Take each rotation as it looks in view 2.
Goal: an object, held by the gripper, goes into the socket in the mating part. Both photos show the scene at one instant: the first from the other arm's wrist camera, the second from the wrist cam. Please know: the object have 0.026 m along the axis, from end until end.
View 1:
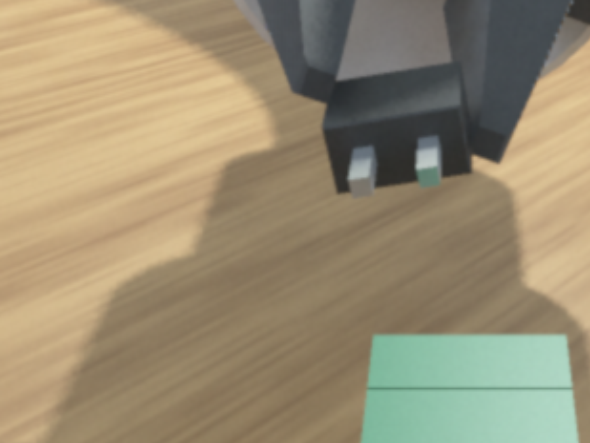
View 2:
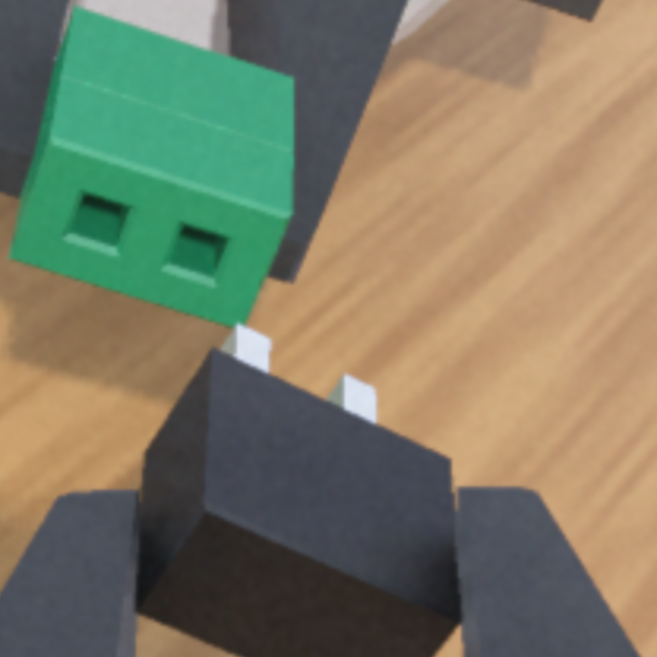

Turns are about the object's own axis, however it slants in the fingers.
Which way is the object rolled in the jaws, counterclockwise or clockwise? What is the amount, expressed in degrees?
Clockwise, 30 deg
